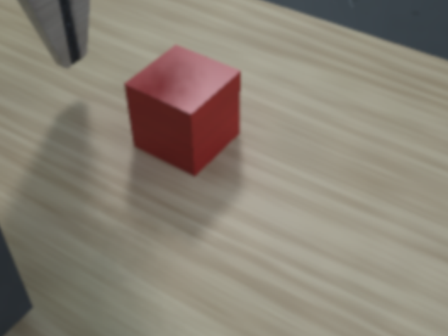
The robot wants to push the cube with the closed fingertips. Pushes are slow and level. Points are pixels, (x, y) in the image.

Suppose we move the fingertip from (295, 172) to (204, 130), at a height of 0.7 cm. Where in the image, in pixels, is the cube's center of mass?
(185, 109)

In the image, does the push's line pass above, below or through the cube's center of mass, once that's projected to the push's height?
Through it

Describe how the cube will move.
It slides along with almost no turn.
